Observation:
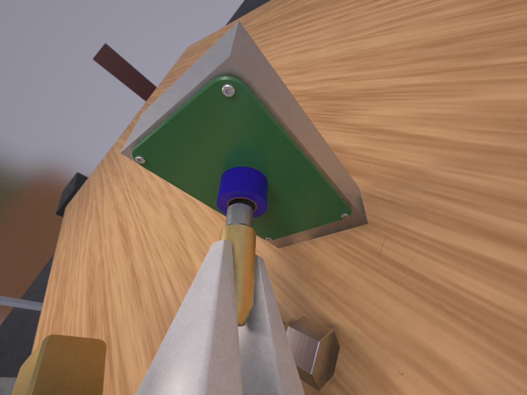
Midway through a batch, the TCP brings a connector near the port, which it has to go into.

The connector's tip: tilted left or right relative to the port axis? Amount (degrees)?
left, 1°
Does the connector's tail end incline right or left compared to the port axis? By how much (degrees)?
right, 1°
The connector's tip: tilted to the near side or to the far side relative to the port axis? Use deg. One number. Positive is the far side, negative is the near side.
0
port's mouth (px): (241, 206)
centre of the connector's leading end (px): (240, 207)
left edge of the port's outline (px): (228, 204)
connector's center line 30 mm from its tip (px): (235, 267)
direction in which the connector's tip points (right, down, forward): [0.02, -0.81, 0.58]
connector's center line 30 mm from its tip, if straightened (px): (234, 267)
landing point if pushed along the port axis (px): (240, 205)
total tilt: 1°
